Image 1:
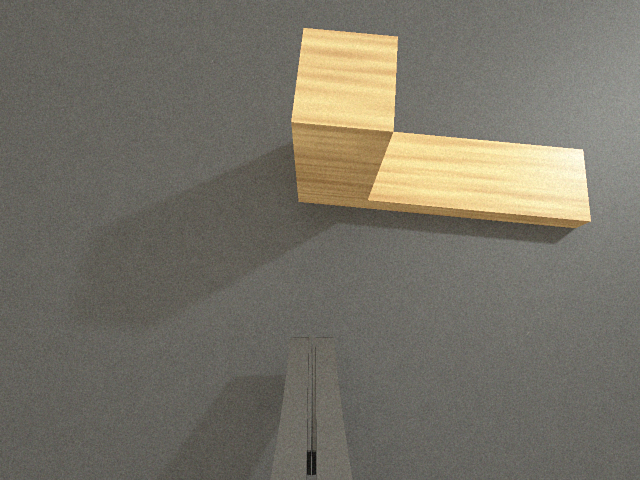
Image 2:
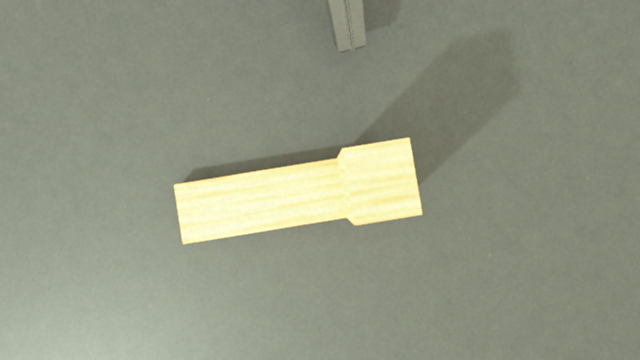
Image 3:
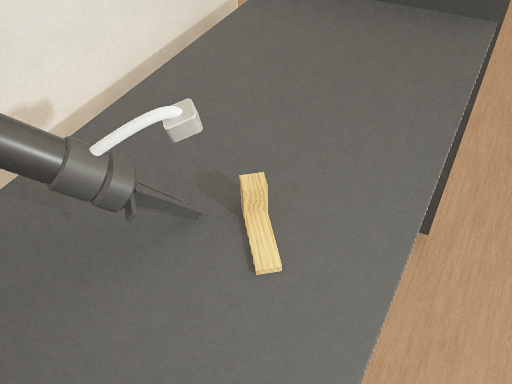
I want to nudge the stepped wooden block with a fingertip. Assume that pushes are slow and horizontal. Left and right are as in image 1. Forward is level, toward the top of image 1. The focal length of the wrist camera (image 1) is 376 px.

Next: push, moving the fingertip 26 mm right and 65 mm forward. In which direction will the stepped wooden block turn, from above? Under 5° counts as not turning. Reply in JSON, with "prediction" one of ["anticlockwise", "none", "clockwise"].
{"prediction": "none"}

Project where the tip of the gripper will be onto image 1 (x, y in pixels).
[376, 180]

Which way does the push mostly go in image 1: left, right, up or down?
up

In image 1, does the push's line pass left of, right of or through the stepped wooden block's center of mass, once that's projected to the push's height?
Through it
